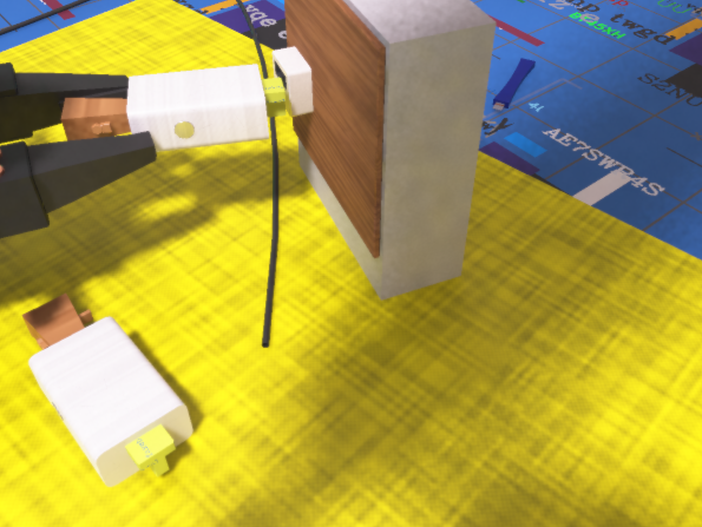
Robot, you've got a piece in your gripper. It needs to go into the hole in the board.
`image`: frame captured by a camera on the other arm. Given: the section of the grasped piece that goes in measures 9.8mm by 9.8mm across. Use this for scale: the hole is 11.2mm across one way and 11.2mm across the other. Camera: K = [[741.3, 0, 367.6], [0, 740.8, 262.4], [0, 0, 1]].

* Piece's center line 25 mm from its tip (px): (203, 107)
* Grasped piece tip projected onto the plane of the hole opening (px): (290, 97)
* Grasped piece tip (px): (284, 98)
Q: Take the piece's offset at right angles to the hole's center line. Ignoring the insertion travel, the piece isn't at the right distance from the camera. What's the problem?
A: It's too close to the camera.
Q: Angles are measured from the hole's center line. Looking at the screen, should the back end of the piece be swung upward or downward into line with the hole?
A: downward
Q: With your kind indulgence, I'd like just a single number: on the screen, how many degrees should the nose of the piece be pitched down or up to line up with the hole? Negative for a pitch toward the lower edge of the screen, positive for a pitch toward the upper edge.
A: +6°
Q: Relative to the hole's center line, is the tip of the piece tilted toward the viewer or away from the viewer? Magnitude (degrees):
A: Toward, 10 degrees
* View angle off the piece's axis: 86 degrees
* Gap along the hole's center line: 1.9 mm
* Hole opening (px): (281, 84)
